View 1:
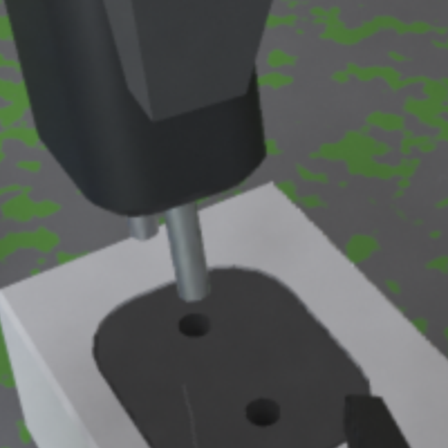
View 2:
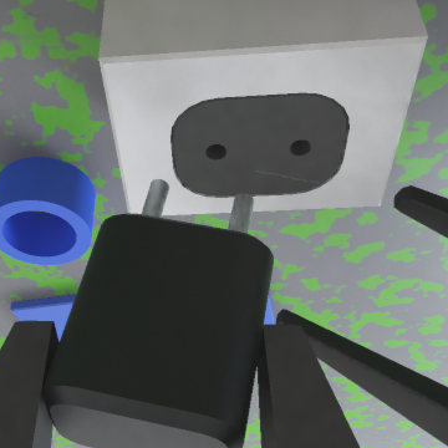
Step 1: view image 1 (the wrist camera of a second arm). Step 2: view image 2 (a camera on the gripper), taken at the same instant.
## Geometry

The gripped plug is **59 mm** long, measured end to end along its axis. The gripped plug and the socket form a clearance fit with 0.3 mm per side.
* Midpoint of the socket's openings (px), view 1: (227, 366)
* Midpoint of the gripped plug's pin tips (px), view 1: (169, 263)
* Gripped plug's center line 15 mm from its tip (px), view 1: (150, 167)
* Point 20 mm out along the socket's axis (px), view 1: (222, 260)
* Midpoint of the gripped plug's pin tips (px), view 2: (202, 191)
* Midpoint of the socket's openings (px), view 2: (258, 150)
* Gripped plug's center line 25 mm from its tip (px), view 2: (178, 282)
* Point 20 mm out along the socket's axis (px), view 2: (264, 217)
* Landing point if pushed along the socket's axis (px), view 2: (201, 158)
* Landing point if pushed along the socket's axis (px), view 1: (173, 315)
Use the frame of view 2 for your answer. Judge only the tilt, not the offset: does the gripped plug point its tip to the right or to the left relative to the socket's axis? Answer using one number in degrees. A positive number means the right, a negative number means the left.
12
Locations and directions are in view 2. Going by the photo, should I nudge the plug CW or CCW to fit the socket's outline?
Nudge it 5° CCW.
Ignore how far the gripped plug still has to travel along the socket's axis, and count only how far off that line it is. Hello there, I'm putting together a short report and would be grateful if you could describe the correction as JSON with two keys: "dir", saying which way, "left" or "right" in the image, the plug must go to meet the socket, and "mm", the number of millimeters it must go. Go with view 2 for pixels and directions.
{"dir": "right", "mm": 13.0}
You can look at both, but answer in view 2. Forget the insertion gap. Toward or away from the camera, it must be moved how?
Toward the camera
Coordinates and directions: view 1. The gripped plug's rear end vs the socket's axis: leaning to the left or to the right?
Left
